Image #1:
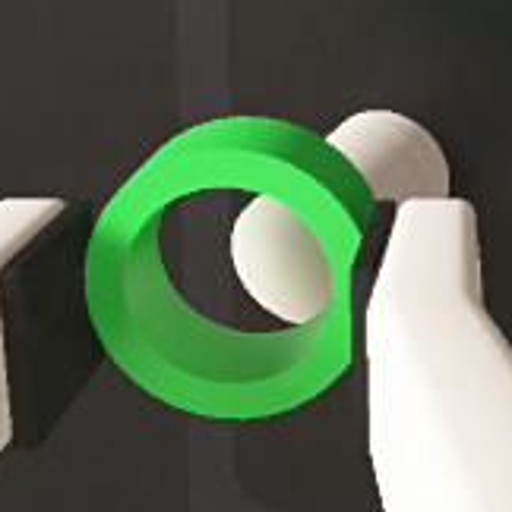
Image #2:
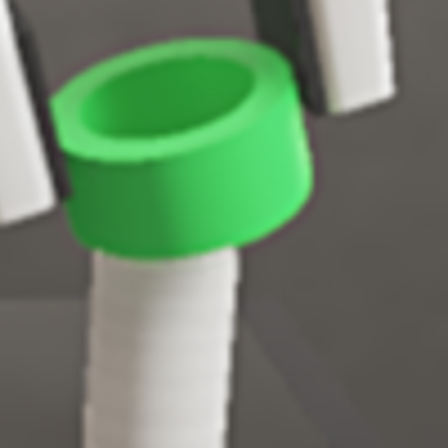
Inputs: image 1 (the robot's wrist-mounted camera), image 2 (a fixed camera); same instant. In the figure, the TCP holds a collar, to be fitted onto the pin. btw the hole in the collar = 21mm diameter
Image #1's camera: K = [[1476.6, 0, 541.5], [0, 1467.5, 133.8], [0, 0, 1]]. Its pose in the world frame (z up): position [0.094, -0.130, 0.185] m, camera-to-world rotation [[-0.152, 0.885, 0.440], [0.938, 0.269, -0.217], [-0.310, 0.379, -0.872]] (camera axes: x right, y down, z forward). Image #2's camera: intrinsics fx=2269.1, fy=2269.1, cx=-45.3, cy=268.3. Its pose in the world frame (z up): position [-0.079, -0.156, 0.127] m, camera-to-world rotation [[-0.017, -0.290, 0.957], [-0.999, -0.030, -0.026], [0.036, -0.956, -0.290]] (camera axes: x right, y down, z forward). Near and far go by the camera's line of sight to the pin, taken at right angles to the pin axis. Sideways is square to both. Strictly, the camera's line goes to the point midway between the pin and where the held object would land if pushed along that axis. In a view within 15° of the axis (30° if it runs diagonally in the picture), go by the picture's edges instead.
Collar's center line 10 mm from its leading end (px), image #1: [236, 274]
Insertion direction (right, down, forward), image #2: [-0.04, 0.96, 0.29]
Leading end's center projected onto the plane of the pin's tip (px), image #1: [289, 211]
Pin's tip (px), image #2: [165, 251]
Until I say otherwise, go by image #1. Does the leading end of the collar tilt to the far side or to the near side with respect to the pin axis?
Far side
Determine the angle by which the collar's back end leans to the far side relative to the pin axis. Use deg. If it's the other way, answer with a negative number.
-19.2
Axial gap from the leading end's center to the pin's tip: 8.3 mm
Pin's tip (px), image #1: [297, 261]
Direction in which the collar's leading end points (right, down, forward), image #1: [0.00, -0.25, 0.97]
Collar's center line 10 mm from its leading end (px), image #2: [172, 124]
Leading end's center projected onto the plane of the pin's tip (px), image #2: [184, 266]
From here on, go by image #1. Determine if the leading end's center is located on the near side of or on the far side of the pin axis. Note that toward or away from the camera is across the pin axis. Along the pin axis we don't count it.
Near side
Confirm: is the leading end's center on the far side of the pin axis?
No
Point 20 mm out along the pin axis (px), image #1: [210, 348]
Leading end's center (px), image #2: [188, 198]
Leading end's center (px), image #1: [254, 243]
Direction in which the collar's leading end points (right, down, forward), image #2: [0.24, 0.85, 0.48]
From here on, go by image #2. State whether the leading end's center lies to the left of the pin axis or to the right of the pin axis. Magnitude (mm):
Right, 2.4 mm
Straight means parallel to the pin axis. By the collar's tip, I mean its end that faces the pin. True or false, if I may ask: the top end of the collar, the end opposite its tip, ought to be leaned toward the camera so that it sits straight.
False
